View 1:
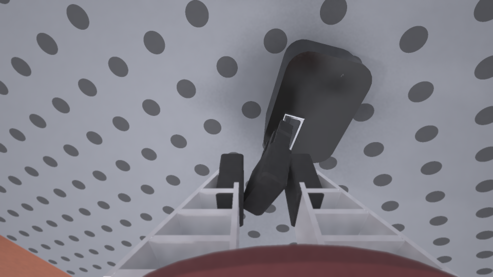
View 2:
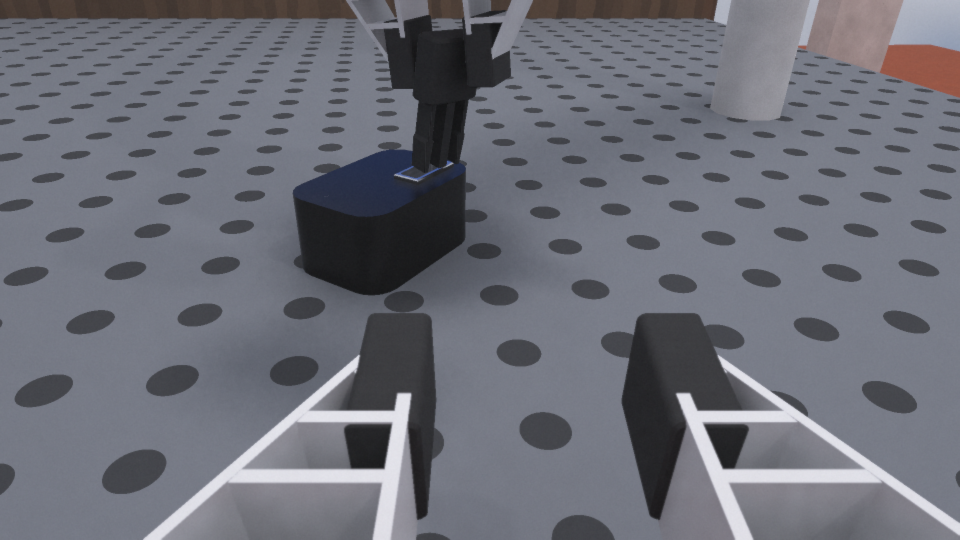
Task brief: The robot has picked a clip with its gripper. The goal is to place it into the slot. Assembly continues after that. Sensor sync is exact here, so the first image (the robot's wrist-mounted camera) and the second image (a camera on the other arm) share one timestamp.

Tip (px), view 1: (279, 134)
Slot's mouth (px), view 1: (288, 134)
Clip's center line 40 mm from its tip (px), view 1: (265, 183)
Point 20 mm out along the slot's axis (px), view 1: (289, 156)
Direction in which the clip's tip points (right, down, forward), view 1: [0.27, -0.52, 0.81]
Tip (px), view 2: (435, 164)
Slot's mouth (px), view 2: (424, 168)
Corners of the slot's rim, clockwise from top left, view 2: (399, 173), (431, 158), (449, 162), (417, 178)
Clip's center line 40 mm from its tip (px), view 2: (449, 57)
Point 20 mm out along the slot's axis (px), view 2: (423, 116)
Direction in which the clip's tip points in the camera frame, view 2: [-0.16, 0.82, 0.56]
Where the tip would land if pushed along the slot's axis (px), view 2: (435, 170)
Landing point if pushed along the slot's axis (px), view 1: (279, 132)
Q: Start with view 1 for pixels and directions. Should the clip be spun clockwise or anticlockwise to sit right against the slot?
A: anticlockwise
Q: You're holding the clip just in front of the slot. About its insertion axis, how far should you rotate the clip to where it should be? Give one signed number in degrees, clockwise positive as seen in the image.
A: -12°
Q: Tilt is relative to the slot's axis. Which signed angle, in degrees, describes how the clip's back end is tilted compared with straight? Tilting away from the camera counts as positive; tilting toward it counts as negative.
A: -3°
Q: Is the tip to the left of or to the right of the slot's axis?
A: Left
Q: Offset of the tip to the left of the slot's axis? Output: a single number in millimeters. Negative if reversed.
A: 4.8
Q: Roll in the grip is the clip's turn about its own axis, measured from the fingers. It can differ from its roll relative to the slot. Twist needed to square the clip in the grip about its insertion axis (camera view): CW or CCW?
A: CCW
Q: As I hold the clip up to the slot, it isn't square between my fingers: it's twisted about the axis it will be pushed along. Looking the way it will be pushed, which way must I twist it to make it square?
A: Counterclockwise
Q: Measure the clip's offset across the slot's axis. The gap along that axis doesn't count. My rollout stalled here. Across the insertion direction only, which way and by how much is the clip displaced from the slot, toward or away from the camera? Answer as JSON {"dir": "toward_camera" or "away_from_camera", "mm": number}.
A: {"dir": "toward_camera", "mm": 1.8}
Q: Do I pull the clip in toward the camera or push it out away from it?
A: Push it out away from the camera, 1.8 mm.
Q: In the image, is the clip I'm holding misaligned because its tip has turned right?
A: Yes
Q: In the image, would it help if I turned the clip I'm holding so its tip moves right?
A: No
